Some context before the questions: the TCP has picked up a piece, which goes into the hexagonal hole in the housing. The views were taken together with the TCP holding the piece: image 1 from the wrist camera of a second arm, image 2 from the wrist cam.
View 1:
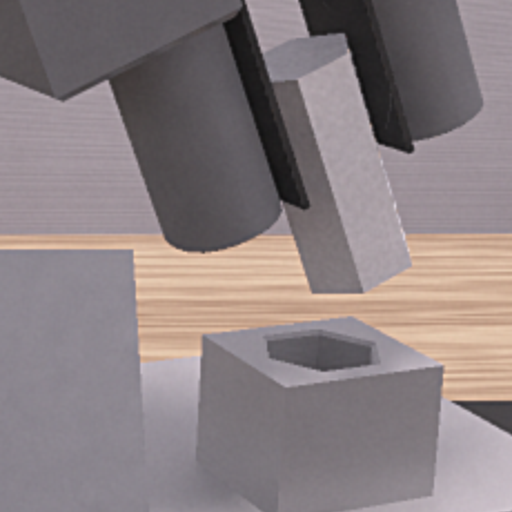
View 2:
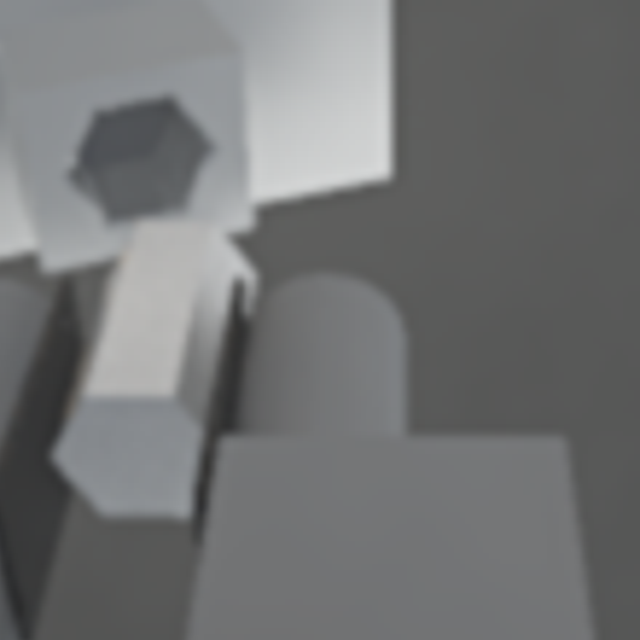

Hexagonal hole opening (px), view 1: [320, 349]
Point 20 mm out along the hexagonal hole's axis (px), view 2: [190, 260]
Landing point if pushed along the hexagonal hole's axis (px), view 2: [152, 215]
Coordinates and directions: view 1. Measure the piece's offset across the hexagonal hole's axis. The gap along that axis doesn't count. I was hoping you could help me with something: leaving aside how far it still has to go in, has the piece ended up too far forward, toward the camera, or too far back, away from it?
forward
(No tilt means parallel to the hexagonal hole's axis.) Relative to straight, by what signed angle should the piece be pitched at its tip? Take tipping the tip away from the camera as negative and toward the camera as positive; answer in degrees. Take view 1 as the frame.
+12°
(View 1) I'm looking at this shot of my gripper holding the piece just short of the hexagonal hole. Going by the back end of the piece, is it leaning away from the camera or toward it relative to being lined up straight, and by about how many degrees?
Toward the camera, 12°
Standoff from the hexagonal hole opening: 12.6 mm
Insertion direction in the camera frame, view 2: [-0.38, -0.57, 0.73]
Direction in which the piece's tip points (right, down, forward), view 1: [0.33, 0.87, 0.36]
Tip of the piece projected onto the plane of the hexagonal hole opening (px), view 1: [352, 365]
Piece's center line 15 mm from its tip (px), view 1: [325, 157]
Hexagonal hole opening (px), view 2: [141, 163]
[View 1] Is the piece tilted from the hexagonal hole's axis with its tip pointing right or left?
Right
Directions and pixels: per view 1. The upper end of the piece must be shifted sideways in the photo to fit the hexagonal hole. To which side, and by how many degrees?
Right, 19°
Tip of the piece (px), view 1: [359, 266]
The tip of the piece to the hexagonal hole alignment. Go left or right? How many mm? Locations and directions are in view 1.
4.0 mm left
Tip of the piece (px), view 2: [182, 276]
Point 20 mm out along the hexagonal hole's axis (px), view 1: [331, 196]
